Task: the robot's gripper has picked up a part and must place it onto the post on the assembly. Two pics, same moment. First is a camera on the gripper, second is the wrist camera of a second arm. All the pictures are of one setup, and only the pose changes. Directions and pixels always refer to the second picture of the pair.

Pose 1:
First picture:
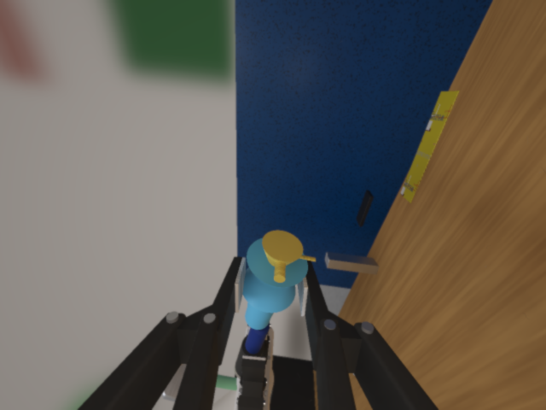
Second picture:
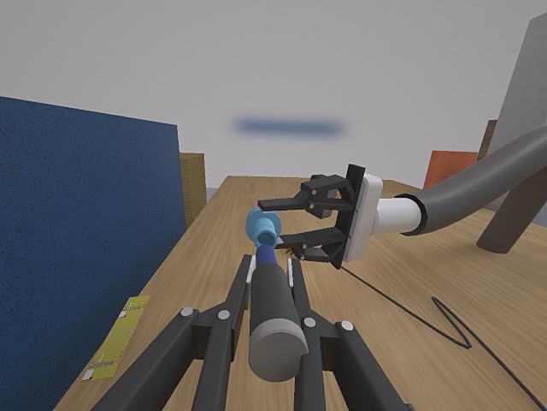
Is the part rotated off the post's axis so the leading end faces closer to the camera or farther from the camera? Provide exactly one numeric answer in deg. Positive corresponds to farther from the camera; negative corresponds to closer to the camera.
0
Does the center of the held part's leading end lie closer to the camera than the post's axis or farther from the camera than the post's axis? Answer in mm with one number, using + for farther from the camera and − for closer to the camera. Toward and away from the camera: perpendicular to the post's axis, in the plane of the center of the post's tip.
-5
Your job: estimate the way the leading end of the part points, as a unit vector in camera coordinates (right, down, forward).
[0.09, 0.17, -0.98]

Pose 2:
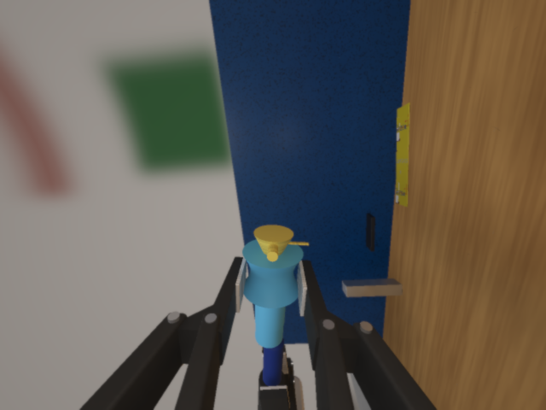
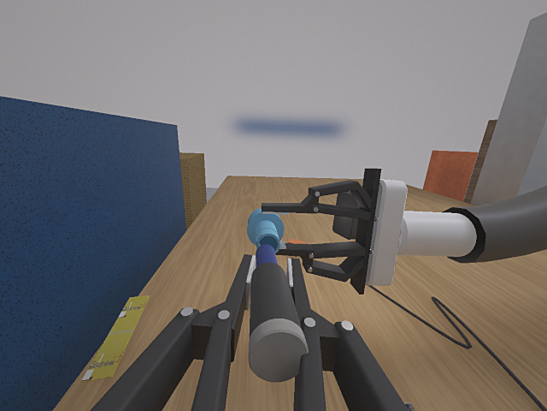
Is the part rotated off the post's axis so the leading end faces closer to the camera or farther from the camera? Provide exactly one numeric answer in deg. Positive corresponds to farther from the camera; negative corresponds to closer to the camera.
0
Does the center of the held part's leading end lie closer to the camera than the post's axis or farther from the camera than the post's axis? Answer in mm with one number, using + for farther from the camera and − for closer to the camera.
-3
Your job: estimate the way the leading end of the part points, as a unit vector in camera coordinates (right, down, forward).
[0.09, 0.17, -0.98]

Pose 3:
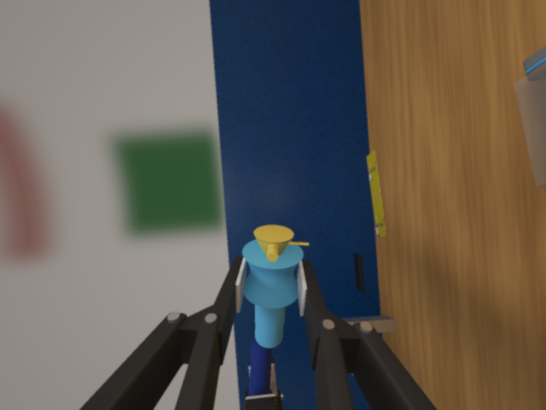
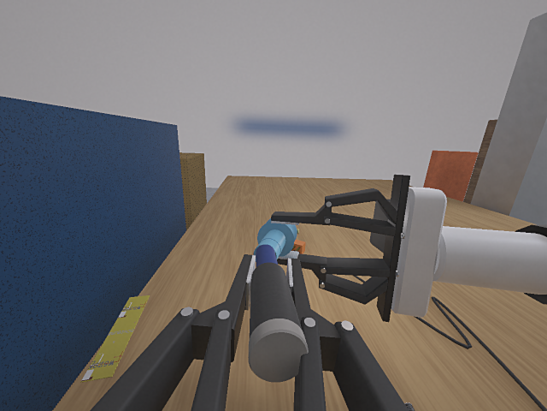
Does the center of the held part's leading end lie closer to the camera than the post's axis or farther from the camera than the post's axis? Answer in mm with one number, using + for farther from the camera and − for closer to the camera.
4
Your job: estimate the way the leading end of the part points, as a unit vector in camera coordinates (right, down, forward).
[-0.21, 0.17, -0.96]

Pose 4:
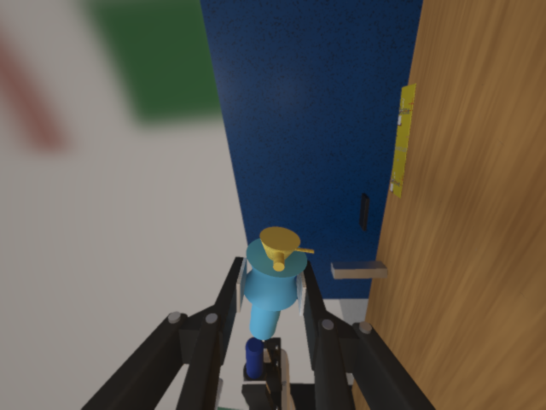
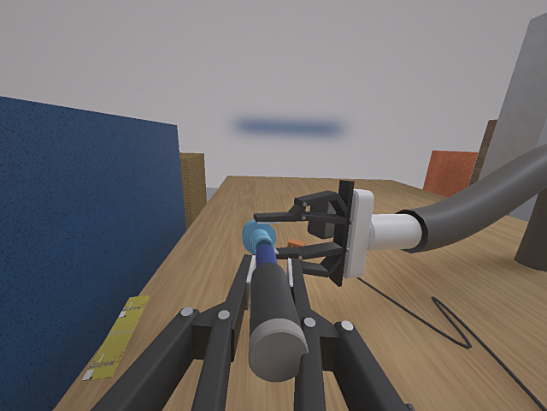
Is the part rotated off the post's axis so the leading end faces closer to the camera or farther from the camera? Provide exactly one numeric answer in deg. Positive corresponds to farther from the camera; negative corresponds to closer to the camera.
-6
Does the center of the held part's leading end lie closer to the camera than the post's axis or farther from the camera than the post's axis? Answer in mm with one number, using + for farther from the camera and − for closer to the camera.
6
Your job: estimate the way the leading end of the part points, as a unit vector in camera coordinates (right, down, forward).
[0.16, 0.06, -0.98]

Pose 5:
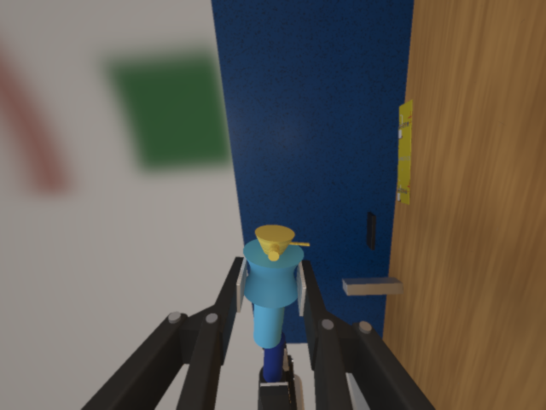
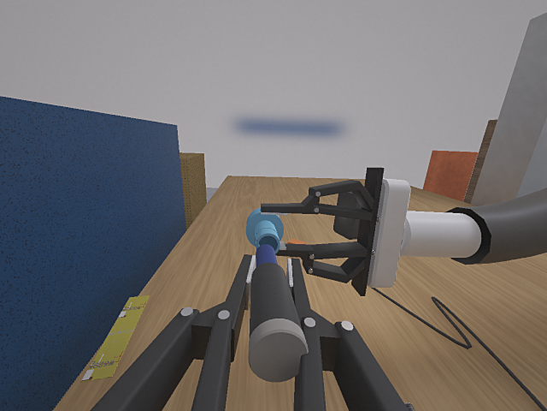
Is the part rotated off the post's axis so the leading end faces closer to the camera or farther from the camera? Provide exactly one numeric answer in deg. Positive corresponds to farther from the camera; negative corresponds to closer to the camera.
-1
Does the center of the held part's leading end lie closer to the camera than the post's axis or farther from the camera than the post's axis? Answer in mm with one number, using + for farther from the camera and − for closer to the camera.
-5
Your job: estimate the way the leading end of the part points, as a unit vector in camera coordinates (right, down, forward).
[0.10, 0.16, -0.98]

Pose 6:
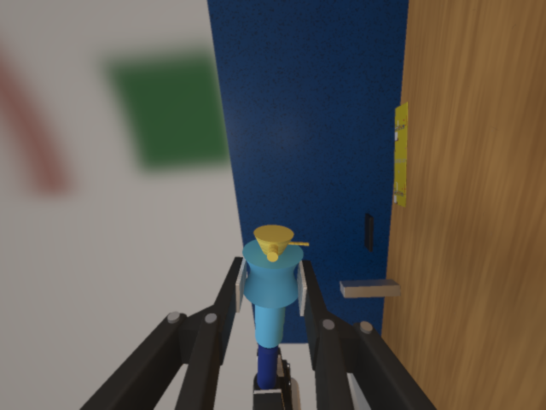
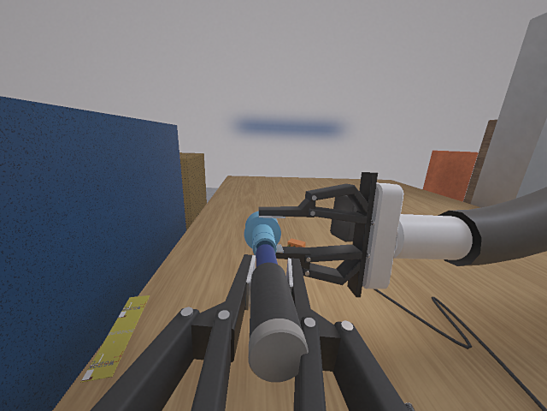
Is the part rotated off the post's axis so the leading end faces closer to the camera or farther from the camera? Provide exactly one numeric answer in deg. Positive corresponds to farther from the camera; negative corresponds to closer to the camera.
0
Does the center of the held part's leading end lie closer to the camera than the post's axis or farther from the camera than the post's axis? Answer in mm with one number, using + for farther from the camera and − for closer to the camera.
0
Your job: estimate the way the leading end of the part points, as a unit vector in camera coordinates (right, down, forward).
[0.09, 0.17, -0.98]
